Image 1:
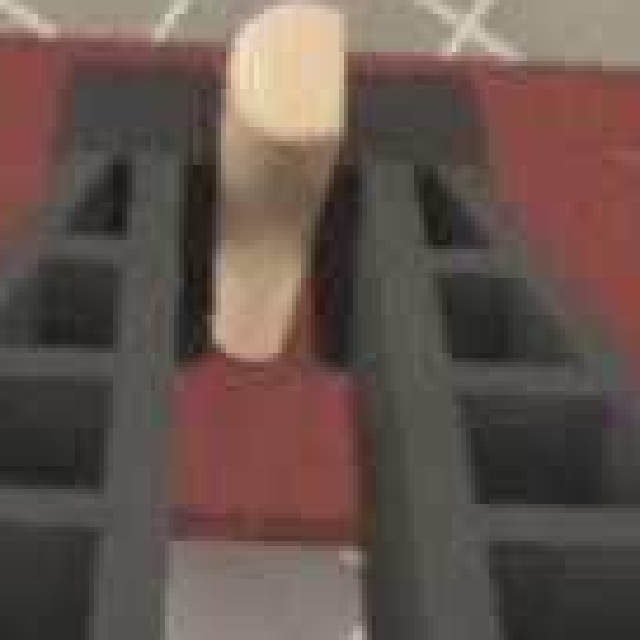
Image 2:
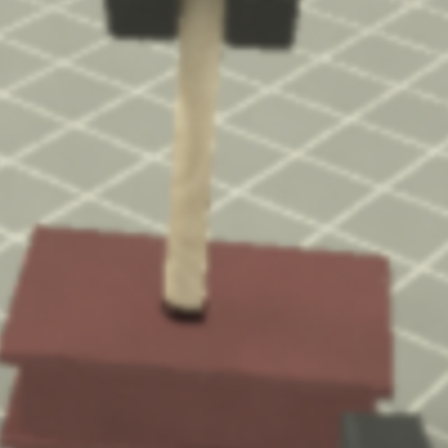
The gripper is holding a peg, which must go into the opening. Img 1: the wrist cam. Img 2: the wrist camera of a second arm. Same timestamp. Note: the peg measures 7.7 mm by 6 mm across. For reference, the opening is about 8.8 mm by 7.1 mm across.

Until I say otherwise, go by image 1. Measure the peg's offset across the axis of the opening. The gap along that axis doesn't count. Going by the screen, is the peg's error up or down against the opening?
The error is down on the screen.

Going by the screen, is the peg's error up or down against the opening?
The error is down on the screen.

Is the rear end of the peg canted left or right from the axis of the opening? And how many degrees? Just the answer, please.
0.0°
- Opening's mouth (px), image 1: [253, 310]
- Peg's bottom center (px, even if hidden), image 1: [253, 313]
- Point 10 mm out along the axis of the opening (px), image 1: [257, 290]
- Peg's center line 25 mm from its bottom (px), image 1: [264, 259]
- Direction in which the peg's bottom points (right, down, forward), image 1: [-0.02, 0.27, 0.96]
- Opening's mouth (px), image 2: [188, 308]
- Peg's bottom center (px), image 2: [188, 296]
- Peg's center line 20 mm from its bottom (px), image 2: [196, 184]
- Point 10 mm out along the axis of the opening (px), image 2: [192, 255]
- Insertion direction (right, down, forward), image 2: [-0.04, 0.76, 0.65]
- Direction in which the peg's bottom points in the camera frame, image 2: [-0.04, 0.76, 0.65]
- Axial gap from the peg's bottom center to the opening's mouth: 2.9 mm
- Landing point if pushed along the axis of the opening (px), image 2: [187, 311]
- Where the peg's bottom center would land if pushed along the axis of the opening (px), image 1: [252, 319]
